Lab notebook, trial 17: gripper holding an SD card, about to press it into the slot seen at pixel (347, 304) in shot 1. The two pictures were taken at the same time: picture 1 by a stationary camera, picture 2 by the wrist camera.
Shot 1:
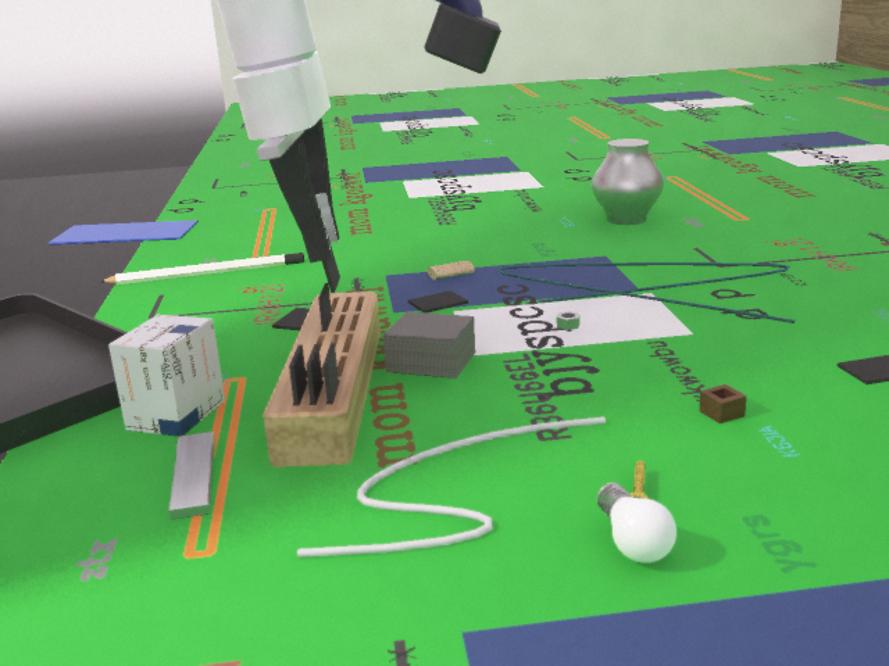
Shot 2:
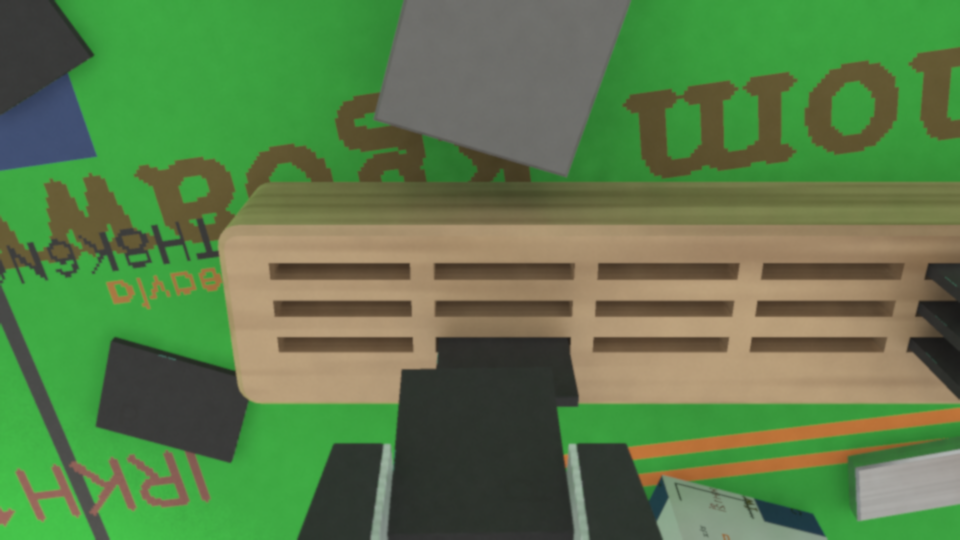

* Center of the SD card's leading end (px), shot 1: (336,285)
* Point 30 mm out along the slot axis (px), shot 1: (342,254)
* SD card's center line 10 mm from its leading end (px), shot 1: (330,268)
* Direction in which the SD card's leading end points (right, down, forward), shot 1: [0.23, 0.90, 0.38]
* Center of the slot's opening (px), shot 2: (342,308)
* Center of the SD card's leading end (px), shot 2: (476,372)
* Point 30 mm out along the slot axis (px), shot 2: (311,399)
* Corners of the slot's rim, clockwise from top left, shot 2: (272,300), (411,300), (412,316), (274,316)
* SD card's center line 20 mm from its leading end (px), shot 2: (479,467)
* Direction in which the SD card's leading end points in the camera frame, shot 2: [-0.02, -0.57, 0.82]
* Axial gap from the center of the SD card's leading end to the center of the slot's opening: 20.0 mm
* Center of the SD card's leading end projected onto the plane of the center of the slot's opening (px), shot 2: (476,314)
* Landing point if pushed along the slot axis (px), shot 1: (339,319)
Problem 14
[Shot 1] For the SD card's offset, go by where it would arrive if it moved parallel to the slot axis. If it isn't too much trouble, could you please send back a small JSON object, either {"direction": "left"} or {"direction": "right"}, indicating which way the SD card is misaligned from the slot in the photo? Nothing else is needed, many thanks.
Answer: {"direction": "left"}
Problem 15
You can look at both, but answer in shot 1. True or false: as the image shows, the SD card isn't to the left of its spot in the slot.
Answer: False
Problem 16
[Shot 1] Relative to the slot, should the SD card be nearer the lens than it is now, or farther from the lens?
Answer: Farther
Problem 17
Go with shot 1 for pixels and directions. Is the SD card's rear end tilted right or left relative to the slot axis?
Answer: Left
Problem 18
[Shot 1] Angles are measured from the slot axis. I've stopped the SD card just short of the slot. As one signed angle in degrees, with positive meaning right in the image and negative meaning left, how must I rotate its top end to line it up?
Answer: 10°
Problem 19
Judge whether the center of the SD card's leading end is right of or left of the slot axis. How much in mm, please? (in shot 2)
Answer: Right, 24.3 mm
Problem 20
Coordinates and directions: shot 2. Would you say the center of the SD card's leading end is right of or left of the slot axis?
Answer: Right
